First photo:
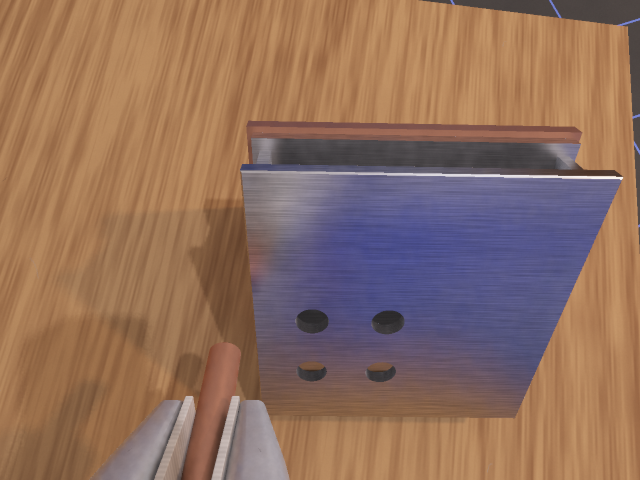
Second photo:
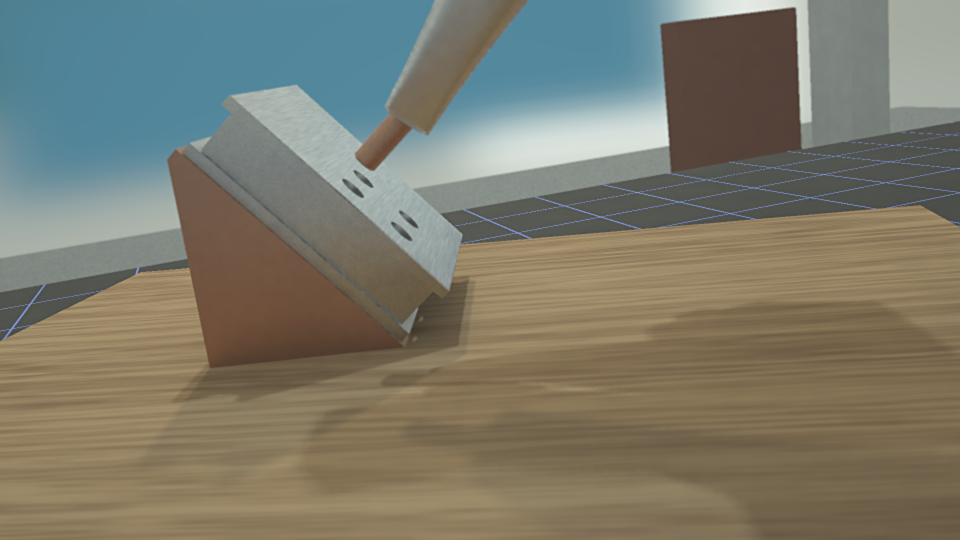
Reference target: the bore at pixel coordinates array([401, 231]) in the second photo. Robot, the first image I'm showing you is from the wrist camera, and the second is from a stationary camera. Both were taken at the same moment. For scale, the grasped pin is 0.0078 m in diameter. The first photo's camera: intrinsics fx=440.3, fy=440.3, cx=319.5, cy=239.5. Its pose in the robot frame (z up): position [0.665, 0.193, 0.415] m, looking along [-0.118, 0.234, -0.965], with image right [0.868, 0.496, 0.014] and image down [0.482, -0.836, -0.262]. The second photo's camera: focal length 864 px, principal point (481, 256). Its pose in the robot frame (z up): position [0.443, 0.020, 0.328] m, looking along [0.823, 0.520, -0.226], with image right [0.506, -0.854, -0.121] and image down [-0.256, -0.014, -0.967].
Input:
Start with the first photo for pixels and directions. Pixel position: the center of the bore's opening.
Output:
(311, 371)

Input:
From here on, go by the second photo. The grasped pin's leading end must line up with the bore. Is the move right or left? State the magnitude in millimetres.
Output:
right, 23.0 mm

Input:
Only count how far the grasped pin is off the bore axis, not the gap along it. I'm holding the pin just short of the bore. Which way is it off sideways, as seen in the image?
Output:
Left.

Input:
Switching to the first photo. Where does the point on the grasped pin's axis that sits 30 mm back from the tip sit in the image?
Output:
(203, 470)

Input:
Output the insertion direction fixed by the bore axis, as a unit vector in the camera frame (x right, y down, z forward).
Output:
[0.00, -0.56, 0.83]

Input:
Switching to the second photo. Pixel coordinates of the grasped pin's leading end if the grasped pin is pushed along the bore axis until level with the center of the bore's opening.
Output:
(335, 194)

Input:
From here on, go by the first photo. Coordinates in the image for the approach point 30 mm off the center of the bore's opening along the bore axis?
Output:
(309, 469)

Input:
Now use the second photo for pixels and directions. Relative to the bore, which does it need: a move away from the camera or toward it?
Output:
away

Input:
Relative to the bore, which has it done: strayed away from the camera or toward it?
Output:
toward

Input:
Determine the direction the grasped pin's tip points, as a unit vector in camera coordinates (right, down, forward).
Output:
[-0.68, 0.72, 0.15]

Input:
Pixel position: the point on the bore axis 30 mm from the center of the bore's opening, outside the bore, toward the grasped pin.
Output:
(462, 164)

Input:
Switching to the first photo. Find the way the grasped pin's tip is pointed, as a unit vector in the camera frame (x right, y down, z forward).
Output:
[-0.04, -0.56, 0.82]

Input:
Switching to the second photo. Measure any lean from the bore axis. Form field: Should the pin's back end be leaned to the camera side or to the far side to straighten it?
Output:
The back end should be leaned 2° to the camera side.

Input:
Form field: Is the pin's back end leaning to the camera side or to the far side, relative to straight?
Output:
The back end leans 2° to the far side.

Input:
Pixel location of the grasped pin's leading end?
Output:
(363, 163)

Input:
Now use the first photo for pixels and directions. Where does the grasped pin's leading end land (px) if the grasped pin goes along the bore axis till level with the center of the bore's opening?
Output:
(233, 315)

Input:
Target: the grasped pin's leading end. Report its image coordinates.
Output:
(225, 351)

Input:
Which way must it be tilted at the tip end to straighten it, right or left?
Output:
right

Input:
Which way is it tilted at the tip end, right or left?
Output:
left

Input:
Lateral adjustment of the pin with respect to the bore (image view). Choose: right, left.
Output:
Right
